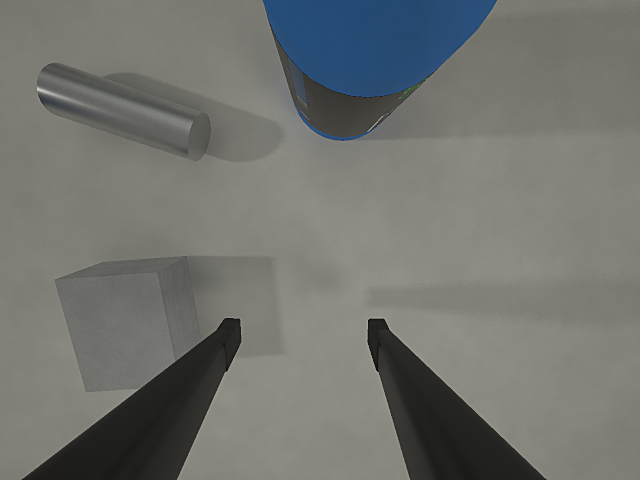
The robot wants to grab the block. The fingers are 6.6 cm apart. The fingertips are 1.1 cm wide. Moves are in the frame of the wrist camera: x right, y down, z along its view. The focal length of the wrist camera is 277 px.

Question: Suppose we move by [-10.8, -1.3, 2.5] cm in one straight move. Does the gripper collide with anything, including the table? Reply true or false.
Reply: true

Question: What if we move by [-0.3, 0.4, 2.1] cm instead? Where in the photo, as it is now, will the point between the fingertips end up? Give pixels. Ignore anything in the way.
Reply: [302, 325]

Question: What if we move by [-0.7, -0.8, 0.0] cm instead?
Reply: [291, 316]

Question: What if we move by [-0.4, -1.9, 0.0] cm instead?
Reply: [296, 294]

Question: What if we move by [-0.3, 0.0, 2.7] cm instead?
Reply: [301, 316]
